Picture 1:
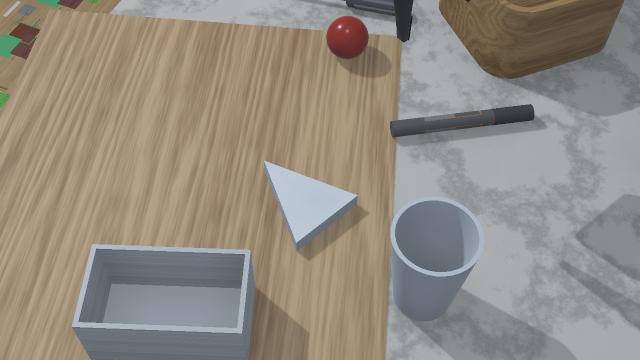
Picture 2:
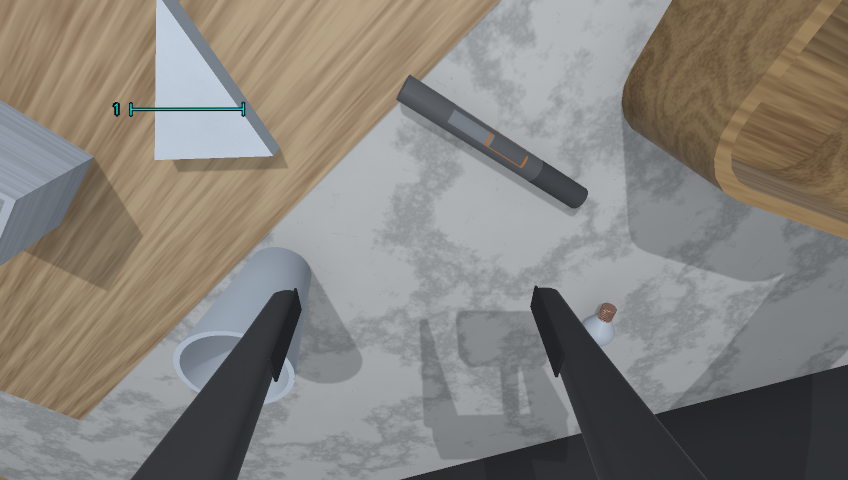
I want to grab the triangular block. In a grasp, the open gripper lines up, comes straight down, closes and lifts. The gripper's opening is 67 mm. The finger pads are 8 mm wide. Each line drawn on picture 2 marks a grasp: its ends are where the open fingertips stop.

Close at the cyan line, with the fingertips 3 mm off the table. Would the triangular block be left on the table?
Yes.
